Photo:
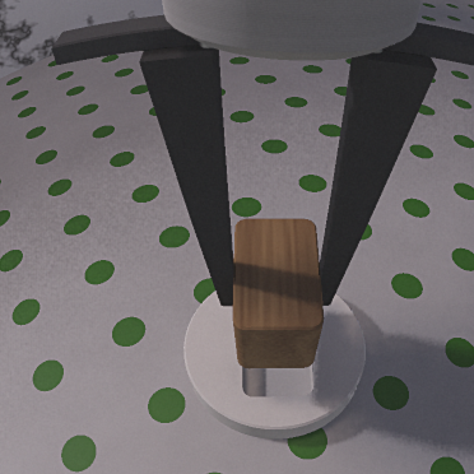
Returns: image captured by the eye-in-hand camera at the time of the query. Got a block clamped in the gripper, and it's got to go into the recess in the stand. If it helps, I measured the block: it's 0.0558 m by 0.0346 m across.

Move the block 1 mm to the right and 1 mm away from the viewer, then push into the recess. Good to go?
Not yet. That move goes the wrong way. Tilt the block's tail end 3.8° away from the viewer, pivoting on its leading end. Shift the block 1 mm to the right and 1 mm toward the viewer. Then guide it straight in.

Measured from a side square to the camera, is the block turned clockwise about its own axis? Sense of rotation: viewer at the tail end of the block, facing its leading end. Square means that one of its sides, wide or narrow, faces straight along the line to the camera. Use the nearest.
No
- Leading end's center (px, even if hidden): x=274, y=314
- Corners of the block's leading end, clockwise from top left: x=240, y=268, x=306, y=268, x=312, y=367, x=239, y=367
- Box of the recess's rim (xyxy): [240, 301, 314, 397]
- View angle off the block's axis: 30.3°
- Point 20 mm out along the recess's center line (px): x=276, y=325
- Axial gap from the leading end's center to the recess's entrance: 27 mm
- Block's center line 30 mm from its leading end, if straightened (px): x=276, y=274
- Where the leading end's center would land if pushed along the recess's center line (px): x=273, y=344
